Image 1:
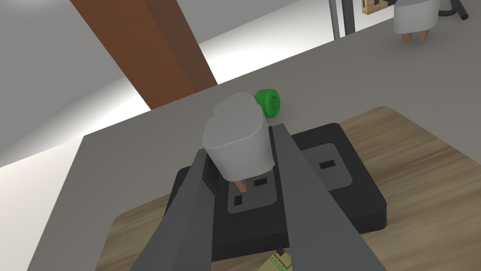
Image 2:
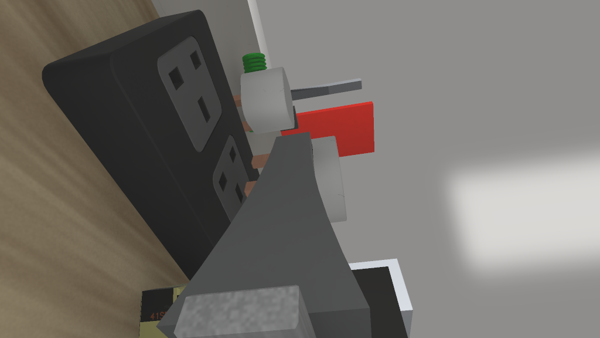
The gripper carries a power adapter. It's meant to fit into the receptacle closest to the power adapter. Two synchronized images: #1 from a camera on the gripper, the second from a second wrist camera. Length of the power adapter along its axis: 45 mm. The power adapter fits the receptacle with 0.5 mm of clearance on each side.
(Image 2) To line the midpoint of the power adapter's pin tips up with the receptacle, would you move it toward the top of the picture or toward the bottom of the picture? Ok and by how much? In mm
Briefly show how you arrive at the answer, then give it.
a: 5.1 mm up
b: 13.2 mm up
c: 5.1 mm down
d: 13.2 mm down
Tip at [254, 189], receptacle at [234, 182]
Gap along the axis ≈ 8.0 mm
Pushed straight in, it lands at [239, 191]
Its miss has a component of 10.0 px toward the bottom of the picture
Scale that way ≈ 1.96 px/mm
Offset = 10.0 / 1.96 = 5.1 mm
Answer: a

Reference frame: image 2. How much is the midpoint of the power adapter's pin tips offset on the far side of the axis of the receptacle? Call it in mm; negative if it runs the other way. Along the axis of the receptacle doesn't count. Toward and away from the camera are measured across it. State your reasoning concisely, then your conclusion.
Image 2: tip at [254, 189], receptacle at [234, 182]
Image 1: tip at [256, 173], receptacle at [250, 184]
Let g be the gap along the axis, d the offset away from image 2's camera, and s the offset downward in image 2
s ≈ 5.1 mm
In image 2 it looks 9.5 mm out along the axis: 0.94 g + 0.34 d - 0.01 s = 9.5
In image 1 it looks 7.7 mm across the axis (right is positive): 0.85 d + 0.52 s = 7.7
Solving: g = 8.0 mm, d = 5.9 mm
Answer: 5.9
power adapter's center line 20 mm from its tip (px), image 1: [246, 152]
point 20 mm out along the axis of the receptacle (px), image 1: [240, 165]
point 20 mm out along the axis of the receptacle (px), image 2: [273, 176]
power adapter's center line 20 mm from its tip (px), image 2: [292, 184]
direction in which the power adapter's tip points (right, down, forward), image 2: [-0.99, 0.14, 0.10]
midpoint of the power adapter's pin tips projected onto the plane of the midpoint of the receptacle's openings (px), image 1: [260, 180]
